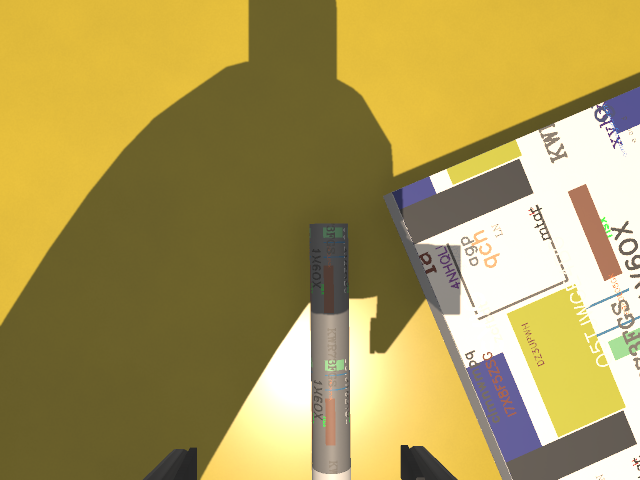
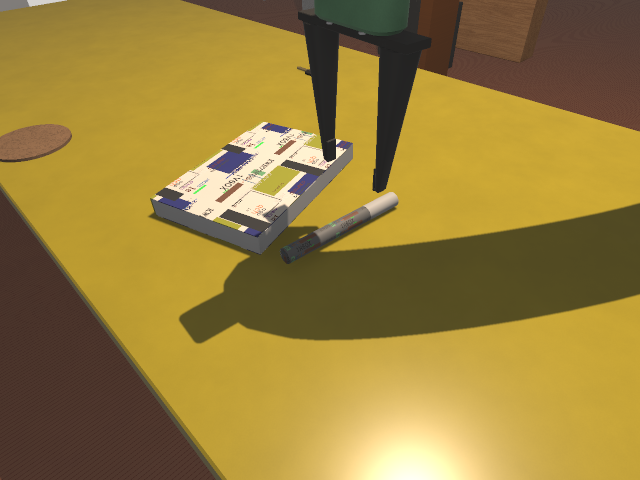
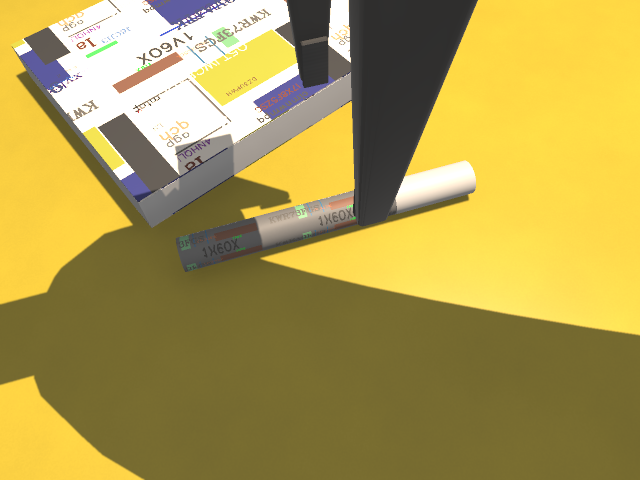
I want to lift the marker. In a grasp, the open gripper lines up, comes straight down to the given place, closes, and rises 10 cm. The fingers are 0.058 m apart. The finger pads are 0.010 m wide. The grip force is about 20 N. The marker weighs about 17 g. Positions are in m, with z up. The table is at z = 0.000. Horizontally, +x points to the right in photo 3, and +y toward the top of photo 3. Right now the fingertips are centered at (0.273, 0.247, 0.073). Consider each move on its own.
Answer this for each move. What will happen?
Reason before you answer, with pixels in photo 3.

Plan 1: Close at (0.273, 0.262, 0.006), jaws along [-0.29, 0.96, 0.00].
Open fingertips: (319, 166) and (356, 265)
Their height above the table: 0.006 m
Way in: clear.
The fingers overlap it by 0.010 m from their tips.
Width at the pads: 0.015 m
Once gripped, the pads press on it head-on.
Weight: about 17 g
Center of mass: (330, 214), 0.003 m horizontally from the middle of where it's gripped
The pads can hold that.
Answer: It's held firmly, and lifts cleanly.

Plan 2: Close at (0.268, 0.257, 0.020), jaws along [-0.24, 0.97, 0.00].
Open fingertips: (310, 154) and (343, 259)
Their height above the table: 0.020 m
Way in: clear.
Between the pads: nothing. They close 0.004 m short of it.
Answer: The fingers miss it, and close on air.

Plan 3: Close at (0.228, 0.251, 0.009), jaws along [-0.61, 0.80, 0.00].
Open fingertips: (205, 189) and (275, 275)
Their height above the table: 0.009 m
Way in: a finger hits the book at (189, 171).
Answer: A finger hits the book on the way in.
